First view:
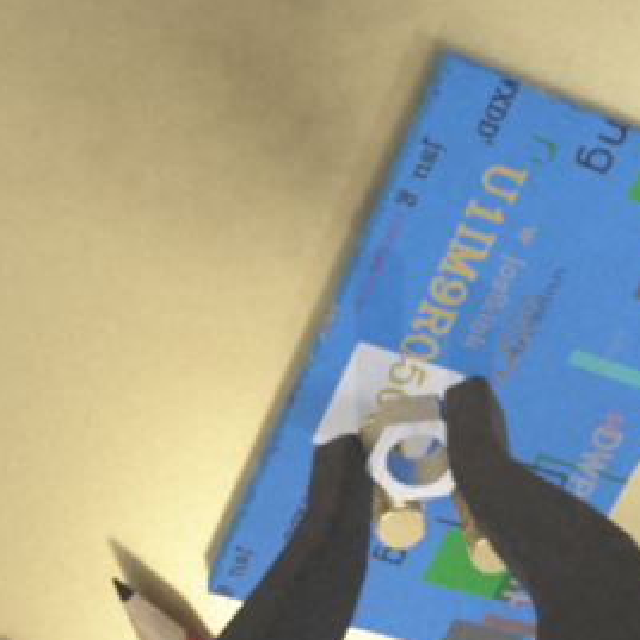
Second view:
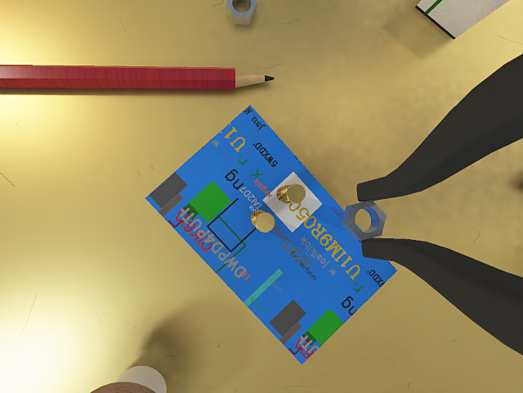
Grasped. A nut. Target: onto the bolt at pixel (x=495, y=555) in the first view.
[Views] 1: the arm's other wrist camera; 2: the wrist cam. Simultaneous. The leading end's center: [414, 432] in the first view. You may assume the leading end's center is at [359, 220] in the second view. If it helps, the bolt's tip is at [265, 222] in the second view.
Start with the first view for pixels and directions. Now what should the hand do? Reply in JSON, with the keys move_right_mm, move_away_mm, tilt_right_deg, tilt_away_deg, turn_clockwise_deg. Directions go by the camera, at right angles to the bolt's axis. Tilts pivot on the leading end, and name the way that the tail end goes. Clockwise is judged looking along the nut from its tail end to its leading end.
{"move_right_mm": 6.0, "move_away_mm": 33.7, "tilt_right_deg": 5, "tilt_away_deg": -1, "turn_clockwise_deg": 0}
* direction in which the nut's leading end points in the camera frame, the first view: [-0.07, -0.49, 0.87]
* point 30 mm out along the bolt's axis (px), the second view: [276, 230]
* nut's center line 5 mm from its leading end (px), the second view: [365, 220]
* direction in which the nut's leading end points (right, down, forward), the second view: [-0.09, 0.09, 0.99]
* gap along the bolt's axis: 10 mm
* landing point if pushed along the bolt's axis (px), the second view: [349, 218]
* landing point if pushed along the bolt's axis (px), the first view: [404, 398]
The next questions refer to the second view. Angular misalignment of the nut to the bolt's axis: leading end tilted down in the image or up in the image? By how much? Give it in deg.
down, 5°
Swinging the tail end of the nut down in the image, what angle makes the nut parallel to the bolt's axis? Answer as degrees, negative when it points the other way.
5
